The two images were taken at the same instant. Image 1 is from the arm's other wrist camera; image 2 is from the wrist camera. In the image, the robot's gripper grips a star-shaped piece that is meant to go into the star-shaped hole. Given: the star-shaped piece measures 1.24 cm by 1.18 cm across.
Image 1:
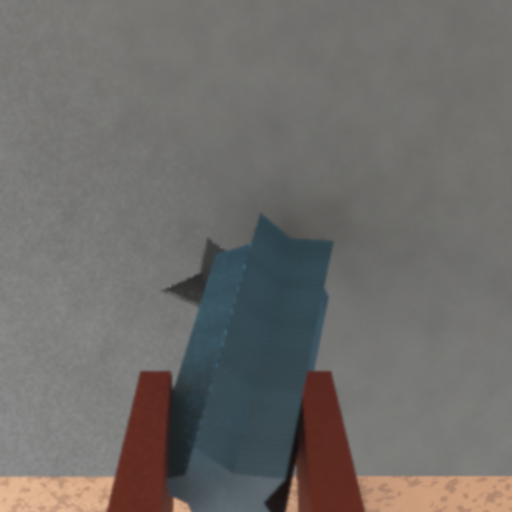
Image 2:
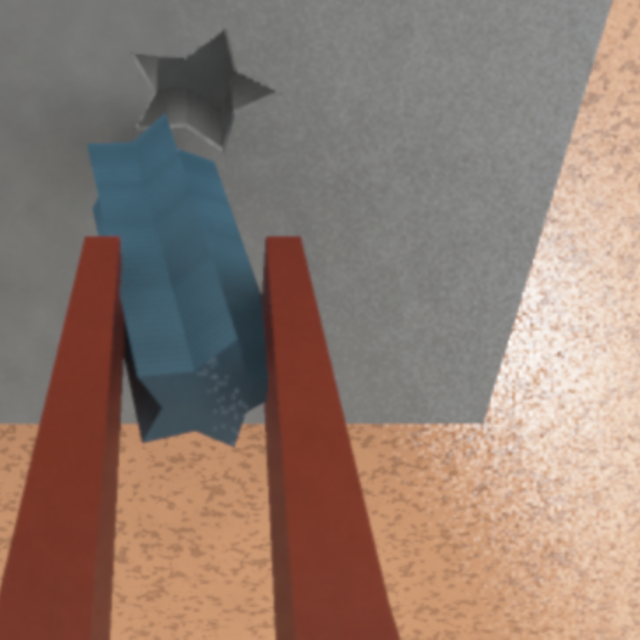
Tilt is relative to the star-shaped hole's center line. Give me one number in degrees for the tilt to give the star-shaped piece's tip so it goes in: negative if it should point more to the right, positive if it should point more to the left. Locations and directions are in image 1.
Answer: +11°
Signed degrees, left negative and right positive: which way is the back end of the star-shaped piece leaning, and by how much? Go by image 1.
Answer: -11°
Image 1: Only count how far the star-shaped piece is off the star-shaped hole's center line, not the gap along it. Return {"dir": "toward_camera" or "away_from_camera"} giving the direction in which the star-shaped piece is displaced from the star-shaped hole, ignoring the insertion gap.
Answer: {"dir": "toward_camera"}
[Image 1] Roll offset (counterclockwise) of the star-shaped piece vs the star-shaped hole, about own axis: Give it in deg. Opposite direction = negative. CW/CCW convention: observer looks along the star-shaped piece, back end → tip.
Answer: 0
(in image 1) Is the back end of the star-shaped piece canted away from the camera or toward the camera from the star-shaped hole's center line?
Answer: away
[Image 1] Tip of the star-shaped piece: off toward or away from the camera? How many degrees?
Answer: Toward, 4°
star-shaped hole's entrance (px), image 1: (230, 290)
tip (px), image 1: (279, 262)
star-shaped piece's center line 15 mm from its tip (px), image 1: (251, 373)
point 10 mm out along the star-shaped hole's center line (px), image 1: (230, 355)
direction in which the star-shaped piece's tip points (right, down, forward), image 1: [0.20, -0.74, 0.64]
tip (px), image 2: (145, 170)
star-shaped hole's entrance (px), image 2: (199, 93)
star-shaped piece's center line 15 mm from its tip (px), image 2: (175, 278)
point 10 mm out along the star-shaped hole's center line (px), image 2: (199, 166)
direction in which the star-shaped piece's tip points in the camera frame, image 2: [-0.20, -0.65, 0.74]
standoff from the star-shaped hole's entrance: 3 mm
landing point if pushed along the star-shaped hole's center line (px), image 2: (146, 147)
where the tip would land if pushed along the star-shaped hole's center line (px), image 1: (278, 242)
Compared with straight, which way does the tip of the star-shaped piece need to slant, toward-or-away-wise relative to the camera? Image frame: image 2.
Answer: Toward the camera
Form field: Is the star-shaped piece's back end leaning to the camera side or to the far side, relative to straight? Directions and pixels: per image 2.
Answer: The back end leans 4° to the camera side.
